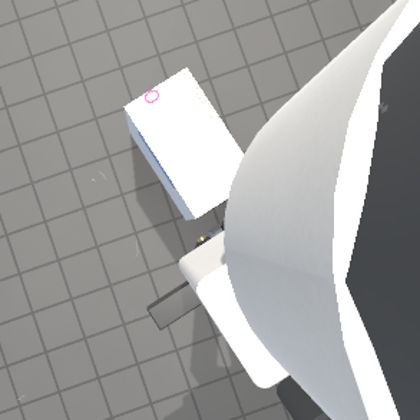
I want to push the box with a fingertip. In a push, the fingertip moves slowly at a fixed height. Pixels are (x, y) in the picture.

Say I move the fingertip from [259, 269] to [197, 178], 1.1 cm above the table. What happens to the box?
It slides along with almost no turn.
